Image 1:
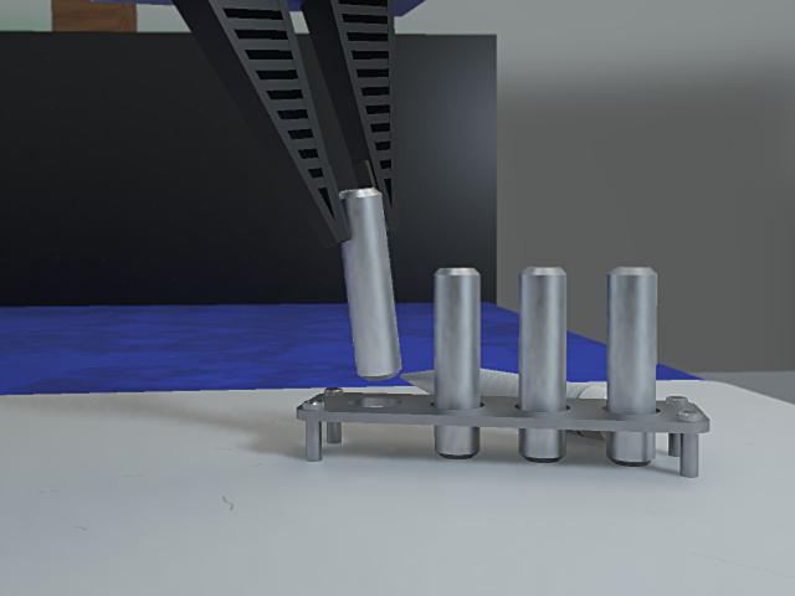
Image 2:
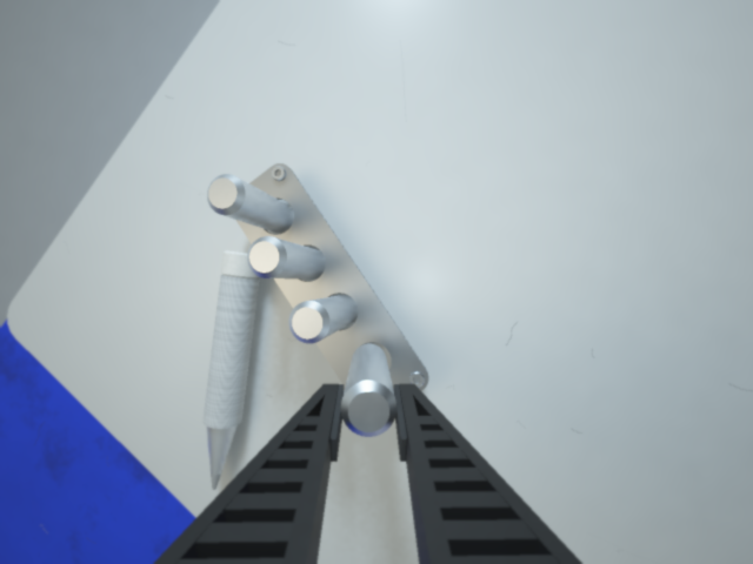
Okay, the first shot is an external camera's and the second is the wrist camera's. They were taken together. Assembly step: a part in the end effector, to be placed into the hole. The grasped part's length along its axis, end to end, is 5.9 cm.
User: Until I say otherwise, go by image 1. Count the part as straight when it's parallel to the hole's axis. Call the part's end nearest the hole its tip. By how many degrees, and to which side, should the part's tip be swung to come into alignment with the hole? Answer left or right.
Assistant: 6.3 degrees, left
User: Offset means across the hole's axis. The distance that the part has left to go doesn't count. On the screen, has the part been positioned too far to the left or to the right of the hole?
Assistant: It has been positioned too far to the right.
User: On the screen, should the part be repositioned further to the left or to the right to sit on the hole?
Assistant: It should be repositioned further to the left.
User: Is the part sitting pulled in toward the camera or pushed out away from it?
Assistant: Pulled in toward the camera, 1.8 mm.
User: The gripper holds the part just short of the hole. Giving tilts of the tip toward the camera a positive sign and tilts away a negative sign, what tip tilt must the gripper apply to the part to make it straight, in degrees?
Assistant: +6.7°
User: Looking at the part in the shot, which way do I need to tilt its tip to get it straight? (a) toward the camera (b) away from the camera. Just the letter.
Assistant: a
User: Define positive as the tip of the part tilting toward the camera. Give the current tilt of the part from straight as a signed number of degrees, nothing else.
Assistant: -6.7
